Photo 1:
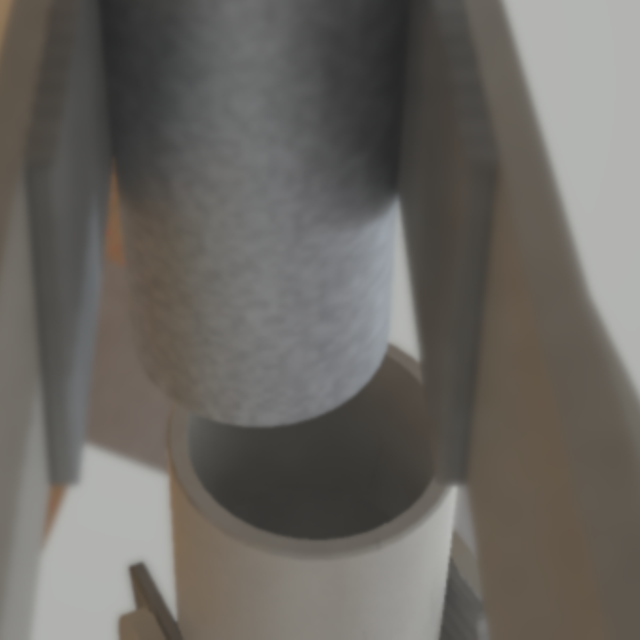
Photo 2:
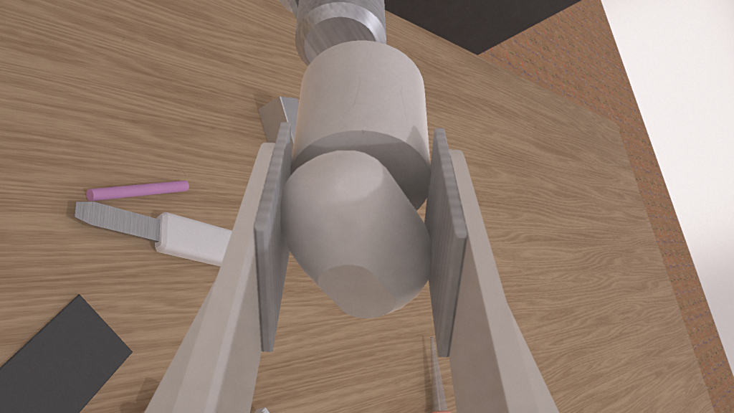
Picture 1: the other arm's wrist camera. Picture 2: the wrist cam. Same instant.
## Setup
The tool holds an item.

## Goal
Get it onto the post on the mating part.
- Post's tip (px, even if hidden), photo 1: (260, 338)
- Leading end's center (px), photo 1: (313, 431)
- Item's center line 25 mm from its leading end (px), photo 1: (308, 611)
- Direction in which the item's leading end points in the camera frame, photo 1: [-0.01, -0.77, -0.64]
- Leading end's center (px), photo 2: (362, 92)
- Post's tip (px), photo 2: (340, 48)
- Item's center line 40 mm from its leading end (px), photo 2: (358, 259)
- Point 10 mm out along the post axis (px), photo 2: (339, 79)
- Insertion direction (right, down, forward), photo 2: [-0.01, -0.76, 0.65]
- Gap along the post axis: 14 mm
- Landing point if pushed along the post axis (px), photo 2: (362, 48)
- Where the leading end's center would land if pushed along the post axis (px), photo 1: (315, 319)
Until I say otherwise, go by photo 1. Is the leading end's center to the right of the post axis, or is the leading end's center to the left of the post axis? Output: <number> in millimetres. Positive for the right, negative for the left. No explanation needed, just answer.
4
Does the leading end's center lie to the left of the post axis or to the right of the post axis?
Right
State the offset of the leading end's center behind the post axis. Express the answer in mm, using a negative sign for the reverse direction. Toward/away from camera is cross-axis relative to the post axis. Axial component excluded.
2
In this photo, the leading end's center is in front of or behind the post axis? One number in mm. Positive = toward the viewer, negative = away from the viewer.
-2
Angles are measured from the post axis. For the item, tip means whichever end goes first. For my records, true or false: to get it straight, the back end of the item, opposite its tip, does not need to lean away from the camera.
False
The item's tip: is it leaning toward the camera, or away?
away
